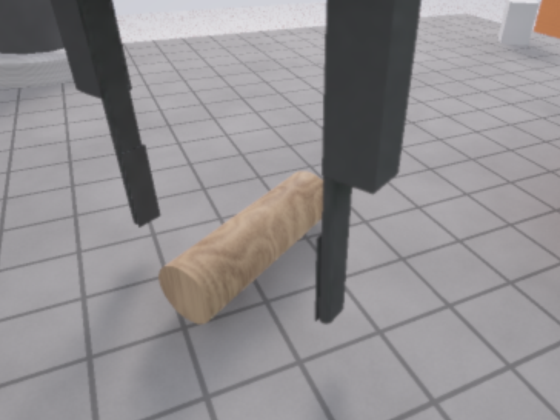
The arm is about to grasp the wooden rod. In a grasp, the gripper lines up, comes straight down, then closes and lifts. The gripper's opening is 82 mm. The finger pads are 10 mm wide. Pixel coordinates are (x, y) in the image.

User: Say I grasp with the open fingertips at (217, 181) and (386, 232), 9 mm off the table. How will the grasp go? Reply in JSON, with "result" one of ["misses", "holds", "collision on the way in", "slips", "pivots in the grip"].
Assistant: {"result": "holds"}
